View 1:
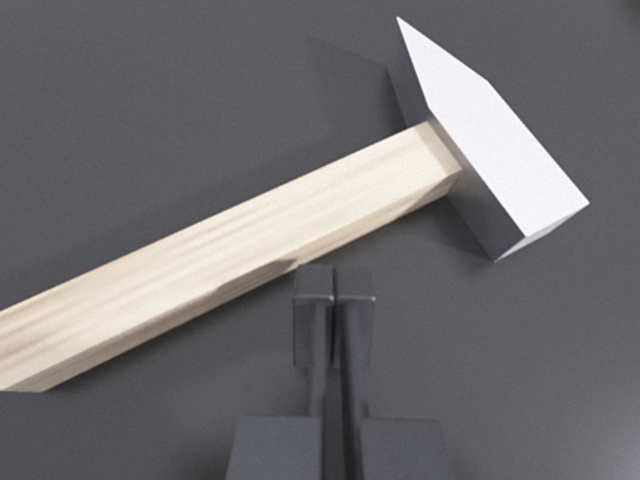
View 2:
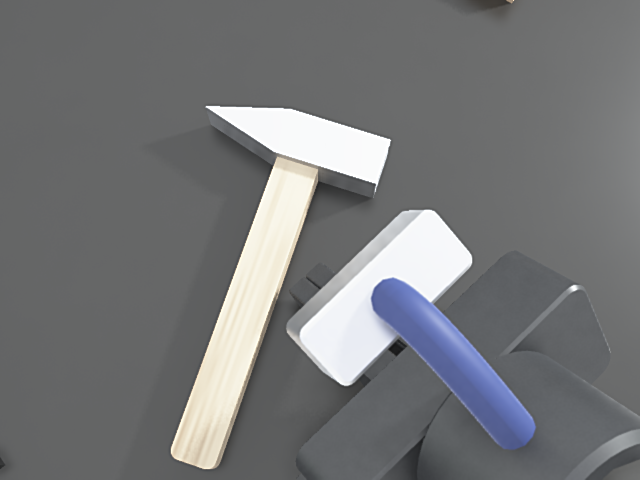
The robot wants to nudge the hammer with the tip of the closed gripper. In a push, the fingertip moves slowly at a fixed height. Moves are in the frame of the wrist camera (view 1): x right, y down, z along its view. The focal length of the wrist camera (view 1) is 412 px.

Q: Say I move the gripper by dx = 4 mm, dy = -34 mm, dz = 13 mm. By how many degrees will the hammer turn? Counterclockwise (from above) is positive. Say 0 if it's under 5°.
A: -18
